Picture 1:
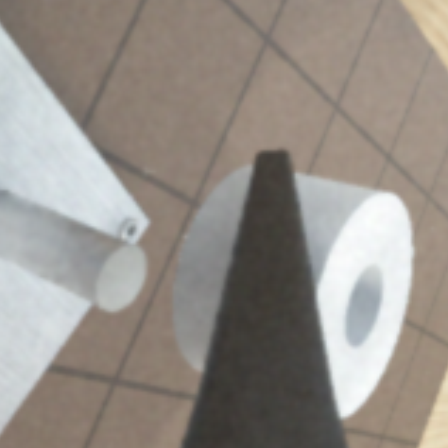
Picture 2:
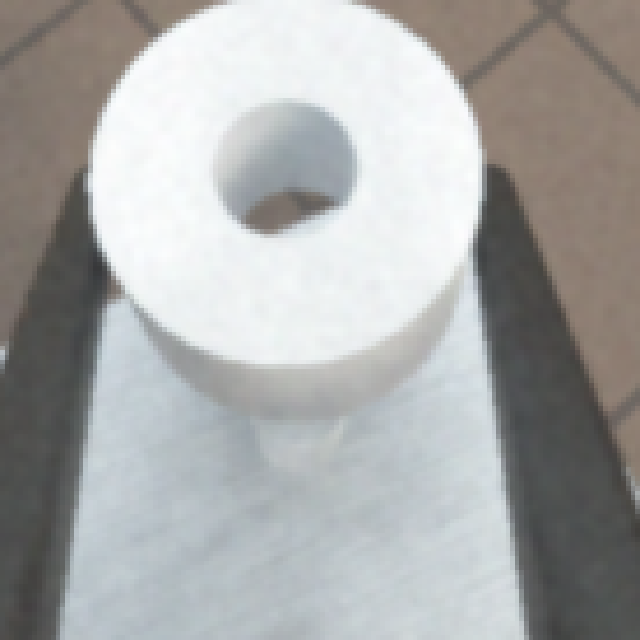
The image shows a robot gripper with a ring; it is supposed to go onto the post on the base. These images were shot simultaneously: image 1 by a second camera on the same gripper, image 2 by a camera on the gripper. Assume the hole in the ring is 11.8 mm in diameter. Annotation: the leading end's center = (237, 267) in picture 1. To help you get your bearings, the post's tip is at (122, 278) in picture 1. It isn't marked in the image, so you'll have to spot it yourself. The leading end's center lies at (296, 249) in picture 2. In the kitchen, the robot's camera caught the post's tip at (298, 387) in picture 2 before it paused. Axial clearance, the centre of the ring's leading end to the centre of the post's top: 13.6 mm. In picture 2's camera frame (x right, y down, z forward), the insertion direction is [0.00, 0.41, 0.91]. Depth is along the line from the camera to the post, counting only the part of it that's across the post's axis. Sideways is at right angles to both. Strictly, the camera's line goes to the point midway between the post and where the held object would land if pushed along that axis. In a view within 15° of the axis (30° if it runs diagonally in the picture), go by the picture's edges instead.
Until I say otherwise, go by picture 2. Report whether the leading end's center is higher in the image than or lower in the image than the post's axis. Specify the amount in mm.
higher, 10.3 mm

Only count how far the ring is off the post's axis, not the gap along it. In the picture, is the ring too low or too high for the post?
It's too high in the picture.

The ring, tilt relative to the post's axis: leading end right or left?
right

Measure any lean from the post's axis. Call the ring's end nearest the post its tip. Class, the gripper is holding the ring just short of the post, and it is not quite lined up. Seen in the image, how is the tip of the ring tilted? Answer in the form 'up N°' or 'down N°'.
down 5°

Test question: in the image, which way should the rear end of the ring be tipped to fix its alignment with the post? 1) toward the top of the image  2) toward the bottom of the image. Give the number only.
2
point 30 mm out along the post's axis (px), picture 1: (287, 354)
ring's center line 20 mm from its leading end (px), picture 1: (358, 303)
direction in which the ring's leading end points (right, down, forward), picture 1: [-0.85, -0.16, 0.50]
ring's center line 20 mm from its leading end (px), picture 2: (285, 171)
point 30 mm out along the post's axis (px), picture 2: (300, 331)
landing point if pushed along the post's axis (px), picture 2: (295, 281)
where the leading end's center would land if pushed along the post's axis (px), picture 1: (168, 239)
